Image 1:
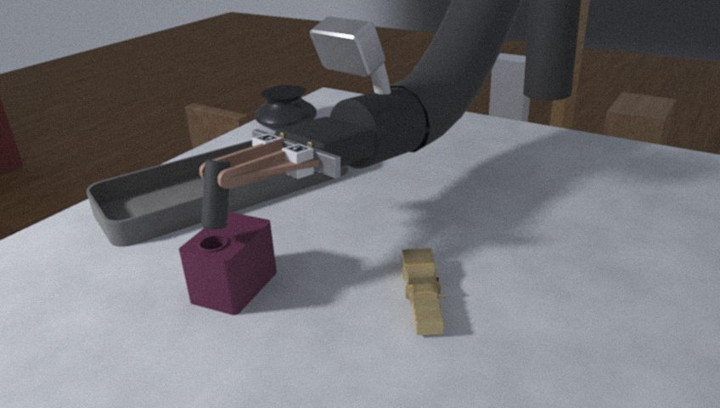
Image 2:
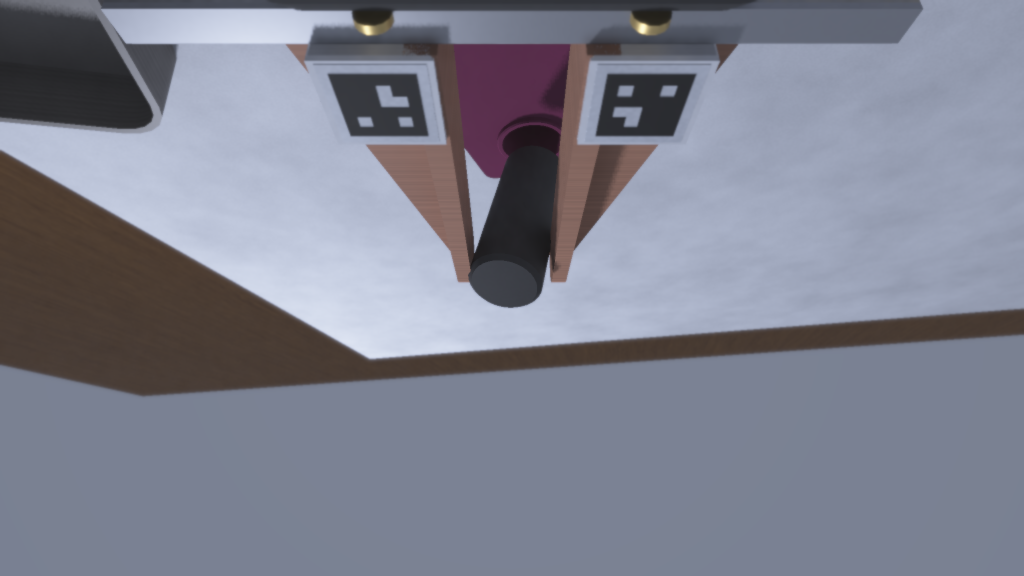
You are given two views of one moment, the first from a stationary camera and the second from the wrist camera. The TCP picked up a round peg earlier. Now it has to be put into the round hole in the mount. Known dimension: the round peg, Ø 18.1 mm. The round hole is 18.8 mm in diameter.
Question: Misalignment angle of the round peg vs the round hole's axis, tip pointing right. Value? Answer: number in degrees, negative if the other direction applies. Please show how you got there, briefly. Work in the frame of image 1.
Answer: Tip at (214, 227)
30 mm back along its center line: (216, 186)
If it were straight, that would be at (207, 190)
The difference has a component of 10.0 px right
At about 1.45 px/mm, that's 10.0 / 1.45 = 6.9 mm
Its rear end leans asin(6.9 / 30) = 13° that way, so its tip points left
Answer: -13
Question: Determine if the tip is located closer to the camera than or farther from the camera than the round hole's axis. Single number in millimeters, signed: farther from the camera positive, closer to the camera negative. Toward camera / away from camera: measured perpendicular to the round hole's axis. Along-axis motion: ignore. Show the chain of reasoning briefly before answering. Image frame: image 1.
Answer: Image 1: tip at (214, 227), round hole at (213, 242)
Image 2: tip at (535, 170), round hole at (532, 144)
Let g be the gap along the axis, d the offset away from image 1's camera, and s the offset to the right in image 1
s ≈ 2.5 mm
In image 1 it looks 10.4 mm out along the axis: 0.86 g + 0.51 d = 10.4
In image 2 it looks 0.4 mm across the axis (right is positive): -0.84 d + 0.54 s = 0.4
Solving: g = 11.4 mm, d = 1.1 mm
Answer: 1.1
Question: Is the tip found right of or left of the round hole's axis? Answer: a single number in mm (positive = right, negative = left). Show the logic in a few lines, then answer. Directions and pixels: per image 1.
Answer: Tip at (214, 227), round hole at (213, 242)
Gap along the axis ≈ 11.4 mm
Pushed straight in, it lands at (216, 240)
Its miss has a component of 3.6 px right
Scale that way ≈ 1.41 px/mm
Offset = 3.6 / 1.41 = 2.6 mm
Answer: 2.6
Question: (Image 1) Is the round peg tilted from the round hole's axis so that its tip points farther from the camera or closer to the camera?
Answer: closer
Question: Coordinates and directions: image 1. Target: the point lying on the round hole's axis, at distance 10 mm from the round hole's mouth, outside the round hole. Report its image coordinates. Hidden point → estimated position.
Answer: (211, 230)
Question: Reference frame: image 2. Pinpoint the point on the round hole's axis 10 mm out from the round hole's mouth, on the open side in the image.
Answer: (533, 171)
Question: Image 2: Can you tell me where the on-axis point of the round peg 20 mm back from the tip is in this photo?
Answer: (523, 211)
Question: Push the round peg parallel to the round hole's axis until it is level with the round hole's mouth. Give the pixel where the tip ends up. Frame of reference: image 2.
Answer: (533, 138)
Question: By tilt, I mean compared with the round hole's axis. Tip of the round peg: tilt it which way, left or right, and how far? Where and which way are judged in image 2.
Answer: 10° to the left
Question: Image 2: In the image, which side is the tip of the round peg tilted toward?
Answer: Right
